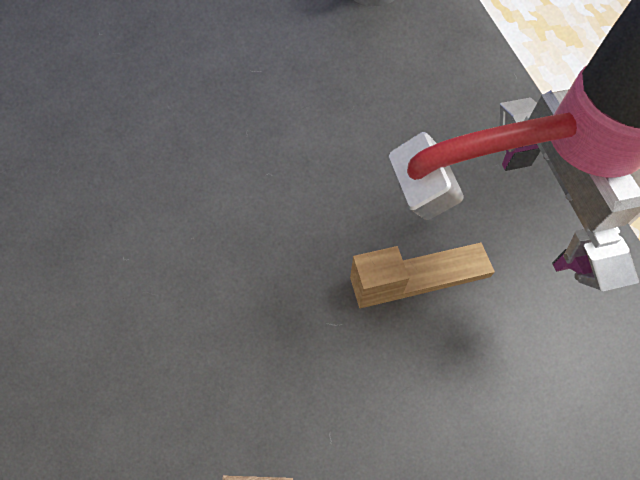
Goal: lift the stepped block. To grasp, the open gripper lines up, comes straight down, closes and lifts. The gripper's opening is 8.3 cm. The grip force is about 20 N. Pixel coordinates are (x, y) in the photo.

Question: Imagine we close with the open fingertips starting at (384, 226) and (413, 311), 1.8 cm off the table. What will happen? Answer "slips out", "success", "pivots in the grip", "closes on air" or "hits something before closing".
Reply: success
